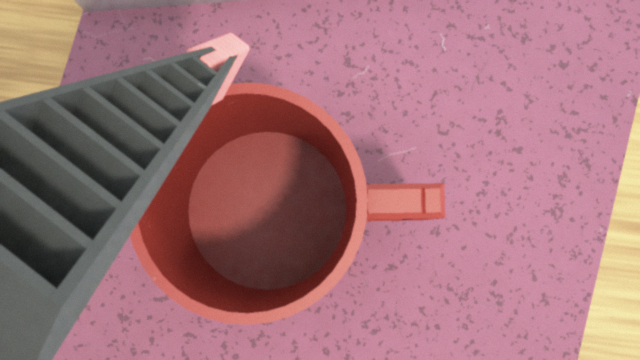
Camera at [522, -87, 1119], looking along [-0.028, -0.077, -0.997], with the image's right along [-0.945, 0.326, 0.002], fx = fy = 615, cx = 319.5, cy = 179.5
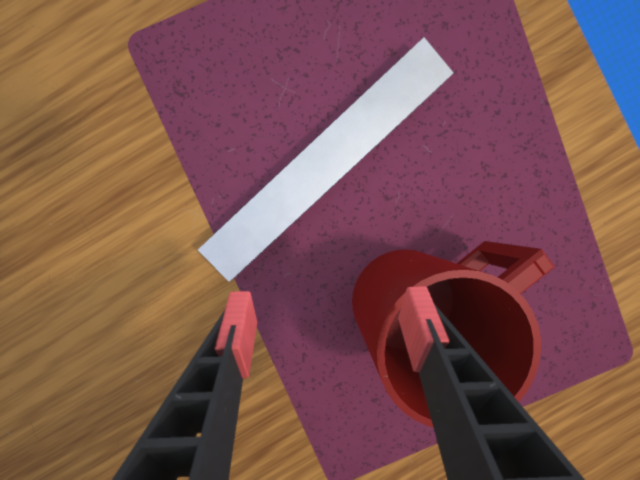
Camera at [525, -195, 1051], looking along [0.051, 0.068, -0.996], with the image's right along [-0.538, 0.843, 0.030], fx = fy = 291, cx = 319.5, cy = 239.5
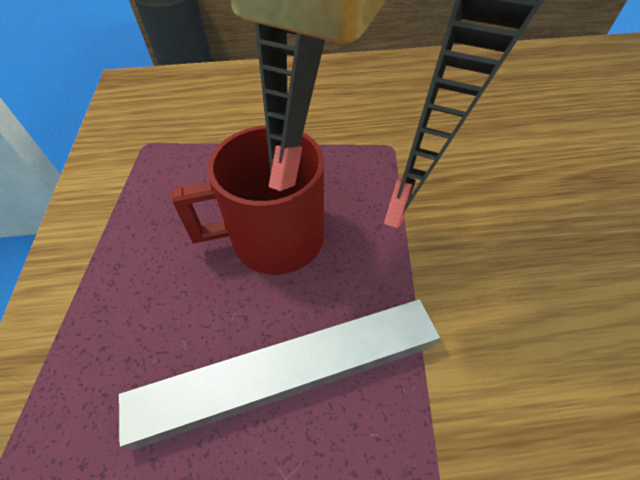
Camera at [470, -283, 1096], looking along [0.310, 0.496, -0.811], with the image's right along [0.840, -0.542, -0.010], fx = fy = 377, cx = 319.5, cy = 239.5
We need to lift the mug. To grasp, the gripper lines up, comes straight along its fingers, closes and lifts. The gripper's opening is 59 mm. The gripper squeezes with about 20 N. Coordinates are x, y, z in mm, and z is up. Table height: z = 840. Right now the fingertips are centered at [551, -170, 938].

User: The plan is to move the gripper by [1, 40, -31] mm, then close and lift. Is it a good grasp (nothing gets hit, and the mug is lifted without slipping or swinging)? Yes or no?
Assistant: Yes

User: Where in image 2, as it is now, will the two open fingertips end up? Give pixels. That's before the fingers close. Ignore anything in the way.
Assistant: [331, 330] and [444, 327]
